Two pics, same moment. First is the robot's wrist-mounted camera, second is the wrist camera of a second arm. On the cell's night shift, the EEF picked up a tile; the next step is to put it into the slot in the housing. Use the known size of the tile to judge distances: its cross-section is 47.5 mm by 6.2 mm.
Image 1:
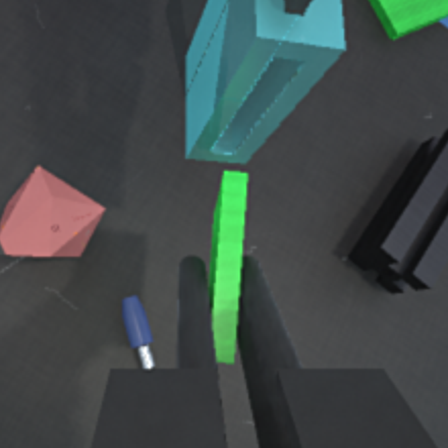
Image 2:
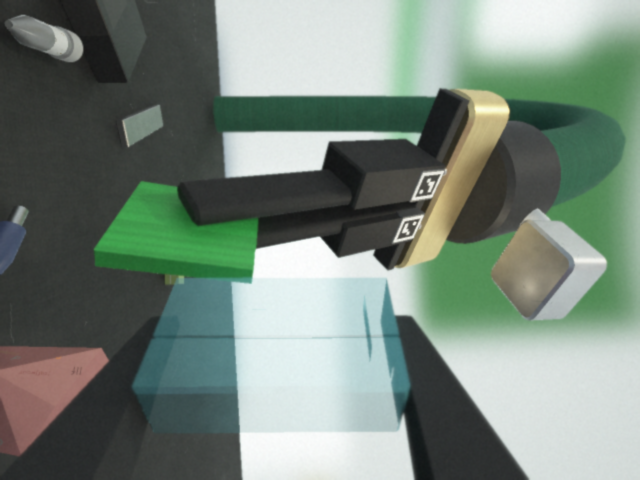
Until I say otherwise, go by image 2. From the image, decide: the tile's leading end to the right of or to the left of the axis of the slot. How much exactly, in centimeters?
3.36 cm left
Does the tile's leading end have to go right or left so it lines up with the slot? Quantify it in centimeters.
3.36 cm right
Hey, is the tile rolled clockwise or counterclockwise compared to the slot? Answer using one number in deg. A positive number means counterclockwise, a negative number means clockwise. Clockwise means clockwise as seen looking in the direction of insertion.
+13
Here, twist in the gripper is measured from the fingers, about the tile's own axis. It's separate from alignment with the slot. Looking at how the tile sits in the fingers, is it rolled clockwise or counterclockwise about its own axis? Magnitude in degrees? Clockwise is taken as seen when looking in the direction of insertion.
0°
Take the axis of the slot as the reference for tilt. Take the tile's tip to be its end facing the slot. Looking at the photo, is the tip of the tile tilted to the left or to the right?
To the right.
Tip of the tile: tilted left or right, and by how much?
Right by 3°
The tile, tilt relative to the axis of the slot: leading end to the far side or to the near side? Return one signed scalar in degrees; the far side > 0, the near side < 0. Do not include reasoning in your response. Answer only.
-6
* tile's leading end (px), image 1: (228, 195)
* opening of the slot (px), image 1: (249, 115)
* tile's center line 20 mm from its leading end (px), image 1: (223, 259)
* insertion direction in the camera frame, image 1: [0.00, -0.97, 0.24]
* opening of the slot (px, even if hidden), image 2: (283, 300)
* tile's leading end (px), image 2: (176, 268)
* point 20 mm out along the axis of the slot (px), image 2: (287, 258)
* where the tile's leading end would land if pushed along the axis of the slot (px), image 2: (167, 289)
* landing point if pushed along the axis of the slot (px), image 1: (227, 167)
